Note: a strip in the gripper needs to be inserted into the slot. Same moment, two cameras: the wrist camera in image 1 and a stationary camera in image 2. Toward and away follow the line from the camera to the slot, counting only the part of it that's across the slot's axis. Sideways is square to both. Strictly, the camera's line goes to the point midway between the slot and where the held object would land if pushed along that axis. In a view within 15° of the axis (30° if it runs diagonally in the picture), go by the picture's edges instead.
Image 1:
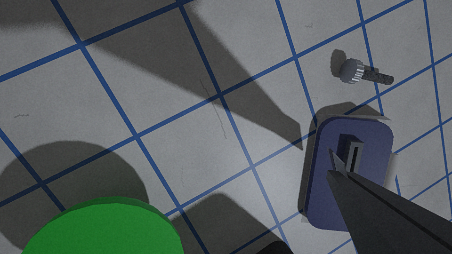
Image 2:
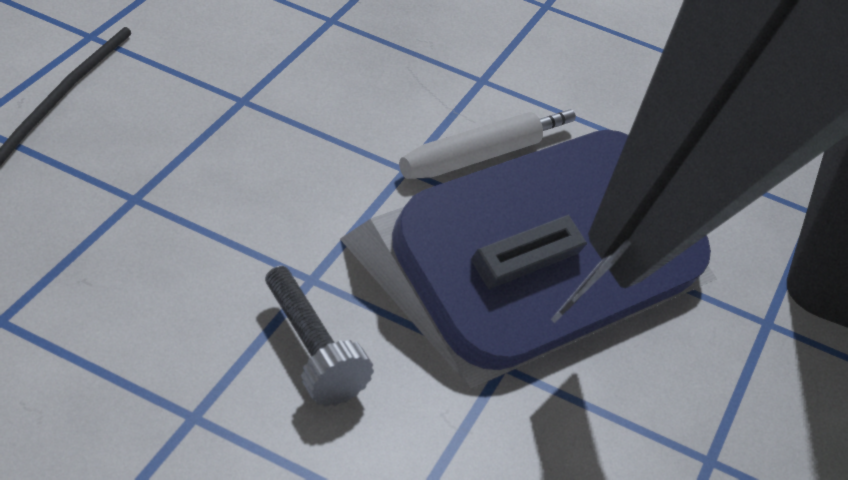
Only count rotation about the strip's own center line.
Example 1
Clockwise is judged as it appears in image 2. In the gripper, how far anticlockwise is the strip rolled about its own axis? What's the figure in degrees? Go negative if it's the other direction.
22
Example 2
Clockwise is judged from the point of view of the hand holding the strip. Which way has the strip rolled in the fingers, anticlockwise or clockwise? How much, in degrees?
anticlockwise, 22°
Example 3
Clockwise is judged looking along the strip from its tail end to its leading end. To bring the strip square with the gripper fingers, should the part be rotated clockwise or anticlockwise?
clockwise
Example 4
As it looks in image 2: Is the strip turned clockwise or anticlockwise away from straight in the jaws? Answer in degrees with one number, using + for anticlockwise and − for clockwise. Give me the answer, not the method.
22
